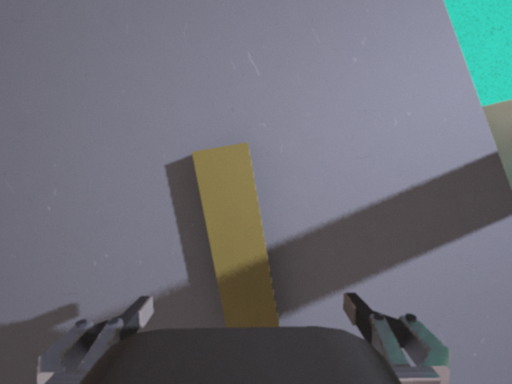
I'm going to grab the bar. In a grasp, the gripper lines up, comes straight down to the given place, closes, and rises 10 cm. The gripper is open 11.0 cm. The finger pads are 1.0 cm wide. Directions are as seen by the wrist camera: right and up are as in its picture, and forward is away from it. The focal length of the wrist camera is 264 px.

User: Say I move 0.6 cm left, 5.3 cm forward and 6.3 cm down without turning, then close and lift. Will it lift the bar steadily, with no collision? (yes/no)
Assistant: yes
